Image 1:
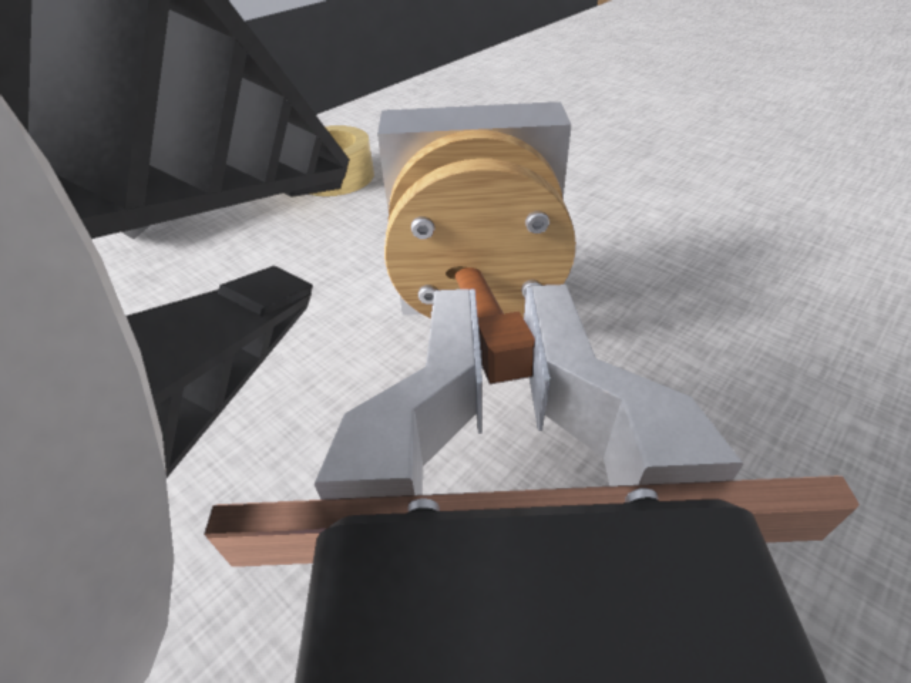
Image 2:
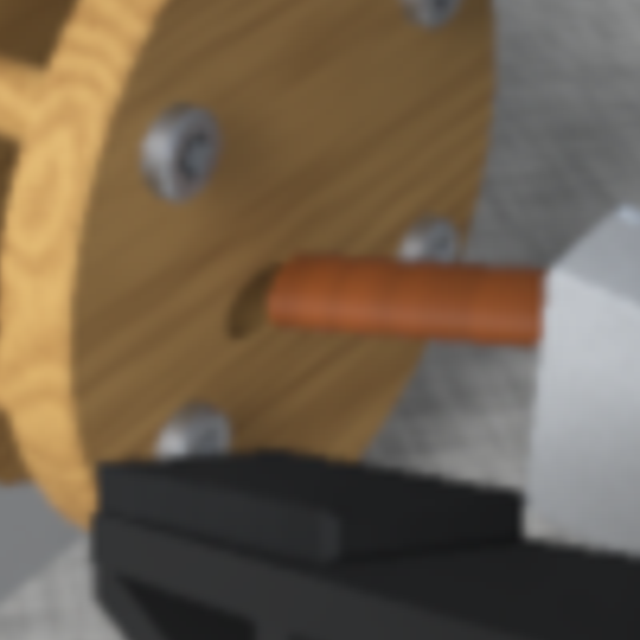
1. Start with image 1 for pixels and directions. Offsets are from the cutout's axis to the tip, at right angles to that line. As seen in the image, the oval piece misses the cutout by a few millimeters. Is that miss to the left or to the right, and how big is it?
To the right, 3 mm

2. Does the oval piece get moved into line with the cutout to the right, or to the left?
left

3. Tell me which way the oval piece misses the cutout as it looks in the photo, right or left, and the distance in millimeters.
Right, 3 millimeters

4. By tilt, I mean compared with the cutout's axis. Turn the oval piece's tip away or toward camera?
toward

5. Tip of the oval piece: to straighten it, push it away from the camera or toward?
Toward

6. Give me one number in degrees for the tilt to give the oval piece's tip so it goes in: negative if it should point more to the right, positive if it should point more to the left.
-11°

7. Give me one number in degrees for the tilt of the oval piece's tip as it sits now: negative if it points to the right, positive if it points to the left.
+11°
